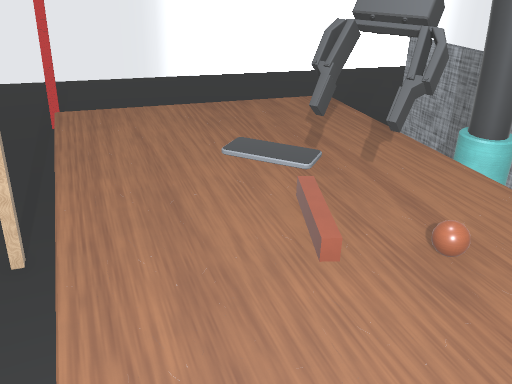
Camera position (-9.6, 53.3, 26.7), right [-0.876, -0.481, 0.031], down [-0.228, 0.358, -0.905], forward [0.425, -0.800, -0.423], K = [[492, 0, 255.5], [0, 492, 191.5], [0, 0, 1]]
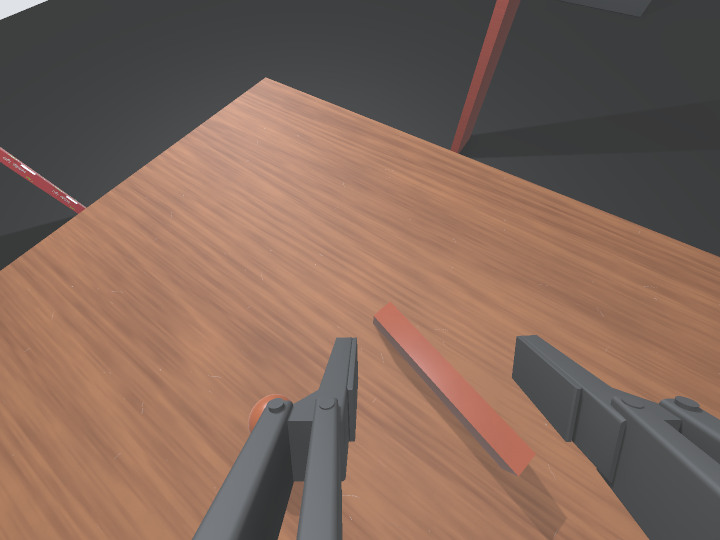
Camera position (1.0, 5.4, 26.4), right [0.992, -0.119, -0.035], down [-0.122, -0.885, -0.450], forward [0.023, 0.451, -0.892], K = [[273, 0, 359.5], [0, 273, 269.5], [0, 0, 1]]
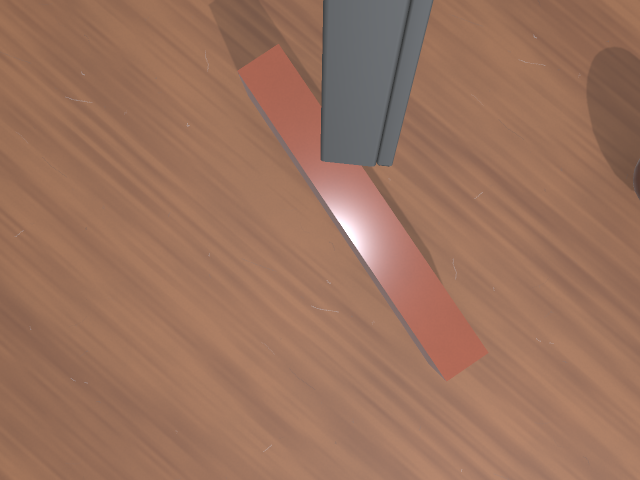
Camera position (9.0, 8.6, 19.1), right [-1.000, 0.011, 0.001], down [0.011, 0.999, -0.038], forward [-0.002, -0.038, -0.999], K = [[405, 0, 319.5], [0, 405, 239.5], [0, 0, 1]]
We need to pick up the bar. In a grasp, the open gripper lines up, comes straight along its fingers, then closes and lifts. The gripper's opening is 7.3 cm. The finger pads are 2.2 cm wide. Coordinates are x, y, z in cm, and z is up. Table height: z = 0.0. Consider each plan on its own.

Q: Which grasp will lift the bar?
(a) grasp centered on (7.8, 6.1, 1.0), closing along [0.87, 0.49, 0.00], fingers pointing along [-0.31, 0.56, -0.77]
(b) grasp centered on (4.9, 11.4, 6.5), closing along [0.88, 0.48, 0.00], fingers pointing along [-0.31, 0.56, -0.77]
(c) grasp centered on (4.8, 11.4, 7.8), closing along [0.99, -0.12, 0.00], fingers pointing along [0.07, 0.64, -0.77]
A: (a)

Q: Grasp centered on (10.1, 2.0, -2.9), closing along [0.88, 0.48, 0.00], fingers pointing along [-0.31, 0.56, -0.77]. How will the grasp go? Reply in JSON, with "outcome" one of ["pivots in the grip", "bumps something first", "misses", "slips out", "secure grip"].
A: {"outcome": "bumps something first"}

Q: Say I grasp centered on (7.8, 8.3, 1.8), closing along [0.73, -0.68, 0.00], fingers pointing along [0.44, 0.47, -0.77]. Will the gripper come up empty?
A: Yes.
